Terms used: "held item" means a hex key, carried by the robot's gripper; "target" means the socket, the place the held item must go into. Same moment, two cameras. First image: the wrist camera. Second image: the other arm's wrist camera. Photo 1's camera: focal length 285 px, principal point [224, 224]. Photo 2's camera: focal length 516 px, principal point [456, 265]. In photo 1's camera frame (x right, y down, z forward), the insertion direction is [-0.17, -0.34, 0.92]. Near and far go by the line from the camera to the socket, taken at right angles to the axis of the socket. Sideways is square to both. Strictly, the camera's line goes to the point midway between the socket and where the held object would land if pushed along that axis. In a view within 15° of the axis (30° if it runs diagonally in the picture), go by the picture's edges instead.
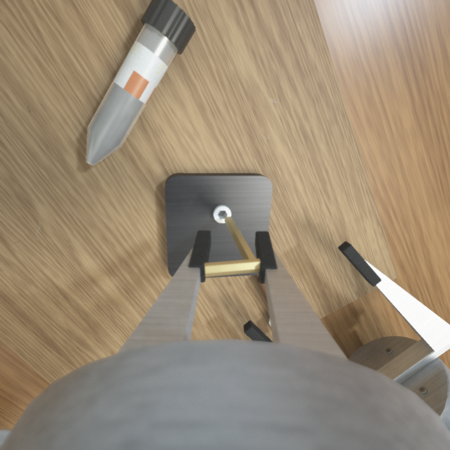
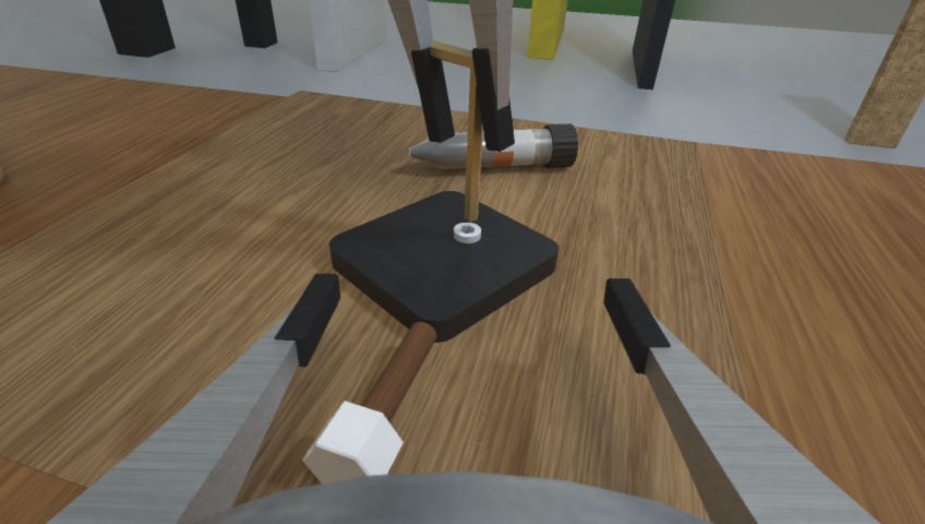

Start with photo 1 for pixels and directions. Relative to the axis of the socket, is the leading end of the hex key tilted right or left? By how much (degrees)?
0.0 degrees
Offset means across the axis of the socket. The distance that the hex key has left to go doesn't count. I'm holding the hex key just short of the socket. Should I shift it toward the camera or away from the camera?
I should shift it toward the camera.
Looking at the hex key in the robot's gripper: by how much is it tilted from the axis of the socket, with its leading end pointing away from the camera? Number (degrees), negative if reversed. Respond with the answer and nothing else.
0.0
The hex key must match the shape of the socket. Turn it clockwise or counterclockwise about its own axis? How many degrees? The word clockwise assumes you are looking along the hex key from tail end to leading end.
Unclear from this view: probably between 20.0 degrees clockwise and 8.0 degrees counterclockwise. I'd look again from closer, or from another side.
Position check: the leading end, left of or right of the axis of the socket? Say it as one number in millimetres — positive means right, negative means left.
1.9
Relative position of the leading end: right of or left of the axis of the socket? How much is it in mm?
Right, 1.9 mm
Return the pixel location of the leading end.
[228, 220]
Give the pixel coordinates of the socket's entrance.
[222, 214]
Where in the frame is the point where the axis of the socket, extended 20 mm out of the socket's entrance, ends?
[228, 225]
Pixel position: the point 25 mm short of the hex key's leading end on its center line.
[236, 235]
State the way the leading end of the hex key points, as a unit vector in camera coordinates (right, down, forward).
[-0.17, -0.34, 0.92]
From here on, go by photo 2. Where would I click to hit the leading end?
[470, 218]
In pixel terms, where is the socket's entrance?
[467, 229]
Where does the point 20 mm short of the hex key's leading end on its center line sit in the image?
[473, 172]
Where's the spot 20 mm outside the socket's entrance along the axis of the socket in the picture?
[469, 185]
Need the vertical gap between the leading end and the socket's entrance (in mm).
7.1 mm
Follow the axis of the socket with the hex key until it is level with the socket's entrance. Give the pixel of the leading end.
[470, 233]
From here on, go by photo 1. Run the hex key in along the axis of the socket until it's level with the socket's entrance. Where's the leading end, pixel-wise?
[226, 216]
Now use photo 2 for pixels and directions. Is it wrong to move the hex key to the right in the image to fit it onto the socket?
Yes
